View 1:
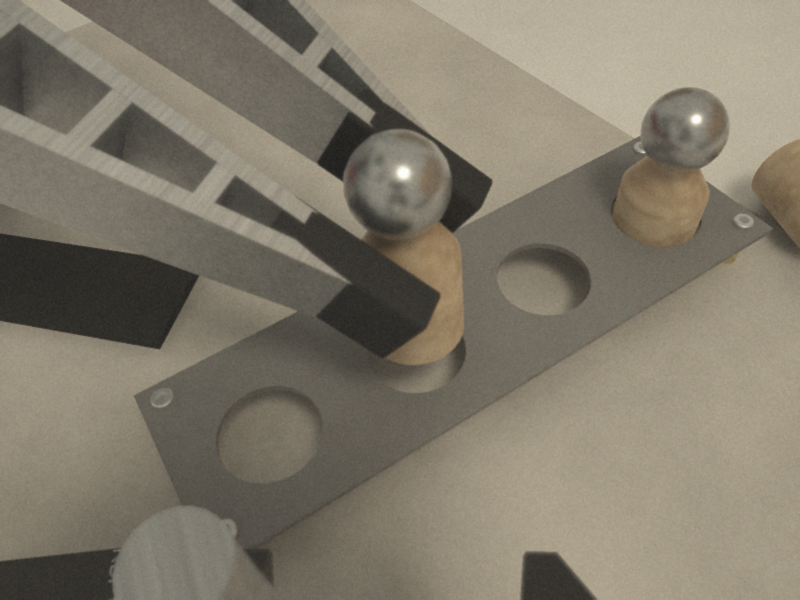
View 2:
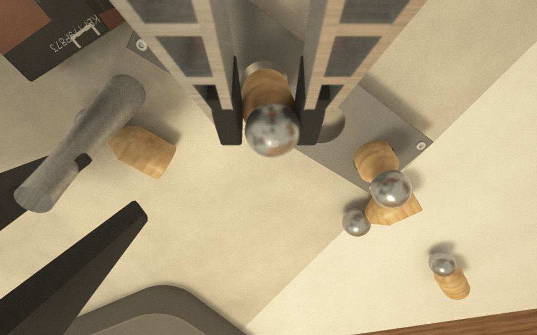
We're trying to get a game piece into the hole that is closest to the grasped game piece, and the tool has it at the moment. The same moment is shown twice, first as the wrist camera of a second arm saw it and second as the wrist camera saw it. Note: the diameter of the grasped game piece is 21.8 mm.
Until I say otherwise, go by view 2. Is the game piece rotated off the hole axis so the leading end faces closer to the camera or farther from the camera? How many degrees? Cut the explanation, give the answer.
Farther, 3°
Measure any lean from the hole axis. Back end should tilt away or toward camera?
away
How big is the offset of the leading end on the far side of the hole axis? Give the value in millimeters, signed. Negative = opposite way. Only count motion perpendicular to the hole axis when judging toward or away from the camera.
0.1
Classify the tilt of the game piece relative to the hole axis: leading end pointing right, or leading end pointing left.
Left
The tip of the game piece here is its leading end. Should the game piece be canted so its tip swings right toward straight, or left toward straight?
Right
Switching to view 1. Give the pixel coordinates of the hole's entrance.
(416, 349)
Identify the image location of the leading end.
(415, 326)
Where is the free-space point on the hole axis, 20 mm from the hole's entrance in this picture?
(412, 297)
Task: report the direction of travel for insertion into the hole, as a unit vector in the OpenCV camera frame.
[0.05, 0.61, 0.79]
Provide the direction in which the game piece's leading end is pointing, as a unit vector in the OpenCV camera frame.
[0.10, 0.65, 0.75]
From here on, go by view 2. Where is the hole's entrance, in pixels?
(264, 84)
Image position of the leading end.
(265, 92)
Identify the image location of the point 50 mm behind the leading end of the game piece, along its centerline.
(274, 142)
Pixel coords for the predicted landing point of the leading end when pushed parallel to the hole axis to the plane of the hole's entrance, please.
(265, 85)
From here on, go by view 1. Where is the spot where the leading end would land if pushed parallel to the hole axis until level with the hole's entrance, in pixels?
(417, 348)
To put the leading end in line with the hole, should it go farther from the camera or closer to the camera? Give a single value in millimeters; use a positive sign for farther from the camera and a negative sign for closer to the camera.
-0.4
